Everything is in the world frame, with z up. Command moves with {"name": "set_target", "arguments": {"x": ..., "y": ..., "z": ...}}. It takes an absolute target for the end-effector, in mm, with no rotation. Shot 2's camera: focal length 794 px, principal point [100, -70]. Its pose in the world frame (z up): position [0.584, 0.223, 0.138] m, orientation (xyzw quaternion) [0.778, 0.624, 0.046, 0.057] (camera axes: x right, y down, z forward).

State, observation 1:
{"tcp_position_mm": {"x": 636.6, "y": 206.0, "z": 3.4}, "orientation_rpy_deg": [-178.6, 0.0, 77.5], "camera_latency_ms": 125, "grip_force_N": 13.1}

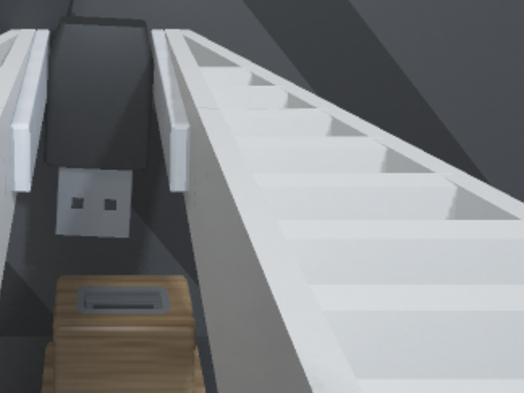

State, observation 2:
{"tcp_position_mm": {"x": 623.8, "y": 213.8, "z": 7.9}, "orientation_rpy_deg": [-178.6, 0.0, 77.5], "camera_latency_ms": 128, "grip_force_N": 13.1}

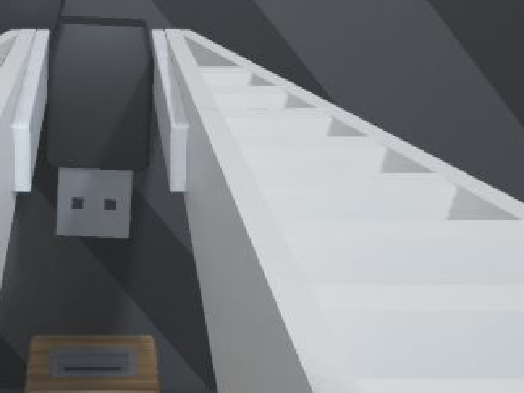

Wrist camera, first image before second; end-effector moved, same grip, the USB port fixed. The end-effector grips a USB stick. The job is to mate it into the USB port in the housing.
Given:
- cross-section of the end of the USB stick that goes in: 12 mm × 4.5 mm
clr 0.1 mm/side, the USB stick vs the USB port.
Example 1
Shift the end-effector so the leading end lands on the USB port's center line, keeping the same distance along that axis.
{"name": "set_target", "arguments": {"x": 623.8, "y": 213.8, "z": 9.5}}
